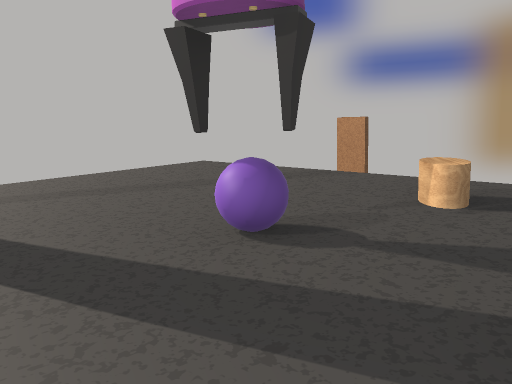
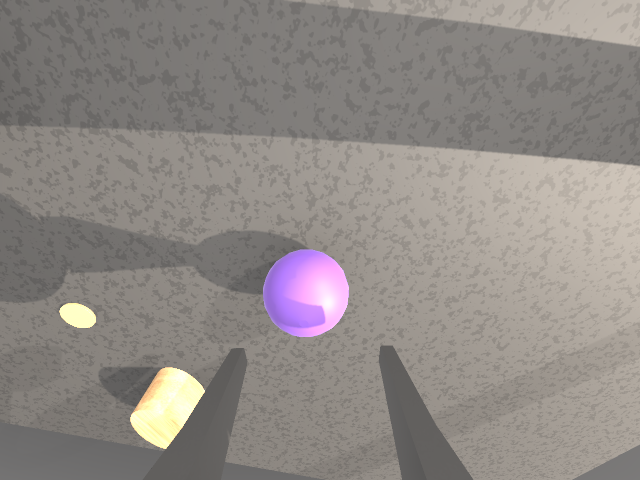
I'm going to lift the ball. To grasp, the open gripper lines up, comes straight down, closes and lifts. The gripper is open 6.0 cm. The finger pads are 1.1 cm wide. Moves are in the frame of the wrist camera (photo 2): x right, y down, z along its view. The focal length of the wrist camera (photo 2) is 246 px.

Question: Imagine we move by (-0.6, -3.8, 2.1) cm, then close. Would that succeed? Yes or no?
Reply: No
